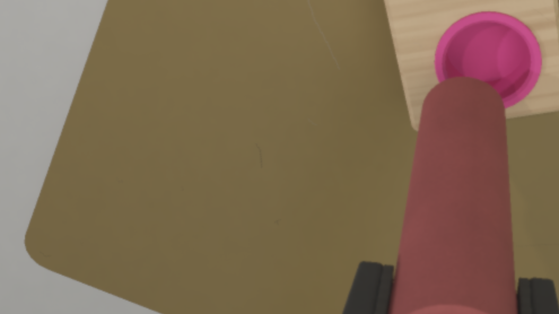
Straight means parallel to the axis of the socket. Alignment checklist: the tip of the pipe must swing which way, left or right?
left
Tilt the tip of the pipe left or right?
Left
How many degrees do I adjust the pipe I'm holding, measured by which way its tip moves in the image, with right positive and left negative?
-2°
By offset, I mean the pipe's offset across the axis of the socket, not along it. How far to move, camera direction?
10 mm toward the camera.
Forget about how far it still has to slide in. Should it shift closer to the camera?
Yes
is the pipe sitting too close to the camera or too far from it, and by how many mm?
too far from the camera, 10 mm
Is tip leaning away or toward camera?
toward
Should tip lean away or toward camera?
away
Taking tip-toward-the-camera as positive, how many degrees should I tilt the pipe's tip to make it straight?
-2 degrees
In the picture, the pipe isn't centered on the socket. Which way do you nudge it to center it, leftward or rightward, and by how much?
Rightward, 9 mm
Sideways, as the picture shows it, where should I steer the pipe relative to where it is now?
Further right
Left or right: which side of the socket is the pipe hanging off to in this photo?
left
